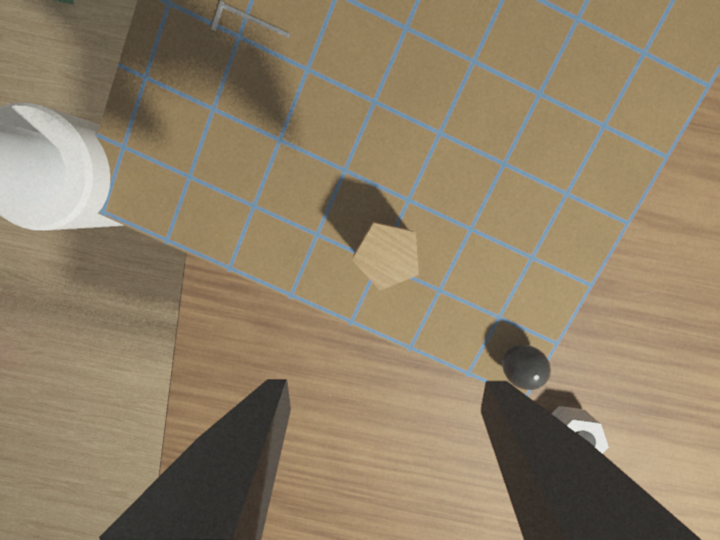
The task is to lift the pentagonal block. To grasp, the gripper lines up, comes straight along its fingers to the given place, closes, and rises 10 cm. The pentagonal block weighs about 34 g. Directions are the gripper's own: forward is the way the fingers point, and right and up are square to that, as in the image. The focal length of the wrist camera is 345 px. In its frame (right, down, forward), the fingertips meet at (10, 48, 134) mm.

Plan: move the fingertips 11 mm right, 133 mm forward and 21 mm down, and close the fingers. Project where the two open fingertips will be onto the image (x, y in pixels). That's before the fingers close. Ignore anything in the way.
(342, 285) and (440, 285)

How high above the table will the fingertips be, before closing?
14 mm

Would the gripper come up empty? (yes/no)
yes

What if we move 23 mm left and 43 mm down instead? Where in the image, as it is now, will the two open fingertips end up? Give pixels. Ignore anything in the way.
(247, 466) and (417, 468)

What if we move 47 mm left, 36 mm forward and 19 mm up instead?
(200, 305) and (362, 305)

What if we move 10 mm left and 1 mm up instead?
(263, 391) and (457, 392)

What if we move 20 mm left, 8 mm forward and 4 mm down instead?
(247, 386) and (427, 387)

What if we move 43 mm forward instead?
(306, 329) and (456, 330)

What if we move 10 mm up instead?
(286, 374) and (486, 375)

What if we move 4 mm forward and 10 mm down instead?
(293, 404) and (476, 406)

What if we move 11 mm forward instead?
(294, 375) and (475, 376)
